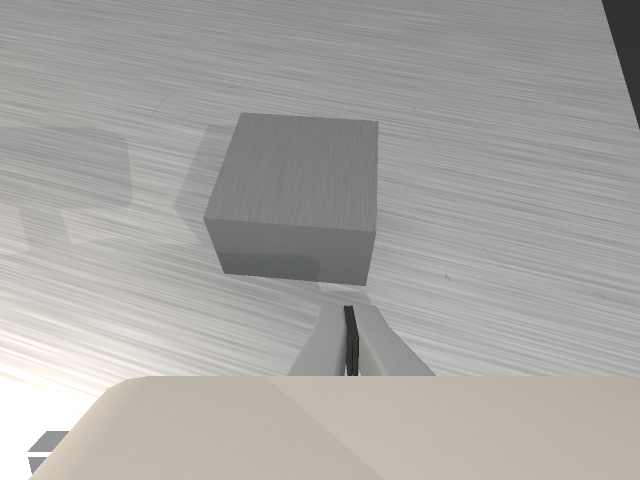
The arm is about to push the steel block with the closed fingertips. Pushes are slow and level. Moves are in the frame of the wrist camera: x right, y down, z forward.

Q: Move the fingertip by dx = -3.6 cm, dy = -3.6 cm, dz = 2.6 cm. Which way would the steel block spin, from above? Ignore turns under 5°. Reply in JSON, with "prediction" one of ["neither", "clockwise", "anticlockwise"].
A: {"prediction": "clockwise"}
